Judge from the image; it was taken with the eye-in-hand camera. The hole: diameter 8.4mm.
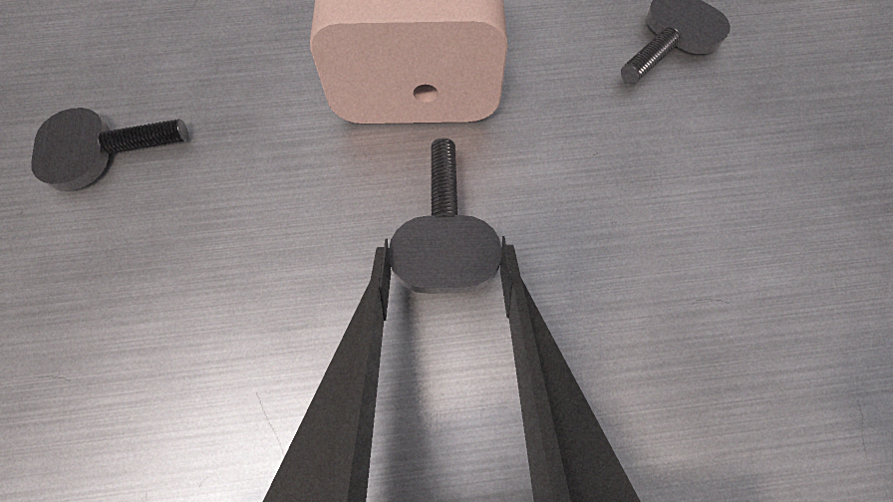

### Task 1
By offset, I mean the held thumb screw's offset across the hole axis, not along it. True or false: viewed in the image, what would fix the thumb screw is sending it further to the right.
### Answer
False
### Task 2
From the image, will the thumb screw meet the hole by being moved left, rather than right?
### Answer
Yes
